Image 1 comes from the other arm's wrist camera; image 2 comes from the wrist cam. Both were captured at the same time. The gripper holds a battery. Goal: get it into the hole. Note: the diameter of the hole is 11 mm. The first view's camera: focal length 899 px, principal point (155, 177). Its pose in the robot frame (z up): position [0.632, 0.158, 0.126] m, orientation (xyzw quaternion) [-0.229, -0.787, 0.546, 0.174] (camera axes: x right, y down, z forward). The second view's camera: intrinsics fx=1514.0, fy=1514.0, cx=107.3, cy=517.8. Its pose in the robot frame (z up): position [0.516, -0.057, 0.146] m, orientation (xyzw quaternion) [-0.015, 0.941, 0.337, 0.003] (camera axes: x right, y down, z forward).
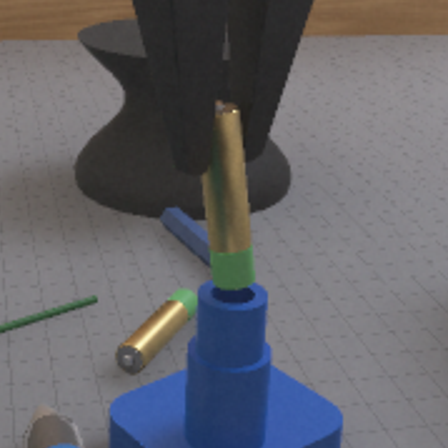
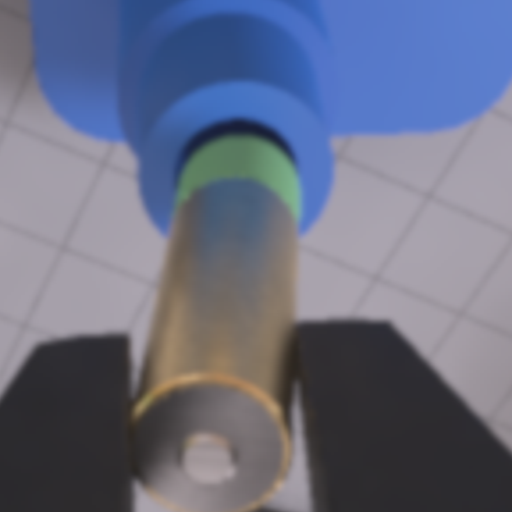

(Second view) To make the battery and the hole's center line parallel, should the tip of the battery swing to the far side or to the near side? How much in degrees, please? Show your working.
If it were straight, the battery would be seen about 28° from end-on
It's seen about 21° from end-on
Its tail end leans 28 - 21 = 7° to the near side, so its tip points to the far side
Answer: near side, 7°
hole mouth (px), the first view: (232, 293)
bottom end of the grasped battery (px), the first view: (234, 281)
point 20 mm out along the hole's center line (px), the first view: (237, 218)
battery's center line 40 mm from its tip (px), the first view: (218, 125)
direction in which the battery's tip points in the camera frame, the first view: [0.12, 0.94, 0.31]
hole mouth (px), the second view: (235, 176)
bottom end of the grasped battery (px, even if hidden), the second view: (239, 193)
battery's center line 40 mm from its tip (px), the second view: (212, 420)
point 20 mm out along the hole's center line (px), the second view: (248, 293)
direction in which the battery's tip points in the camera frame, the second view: [0.12, -0.55, 0.83]
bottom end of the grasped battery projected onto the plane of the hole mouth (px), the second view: (237, 176)
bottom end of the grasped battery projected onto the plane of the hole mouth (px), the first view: (233, 293)
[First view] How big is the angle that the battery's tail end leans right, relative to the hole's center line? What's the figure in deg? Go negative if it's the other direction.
-8
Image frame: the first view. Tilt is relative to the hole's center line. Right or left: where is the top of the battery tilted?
left
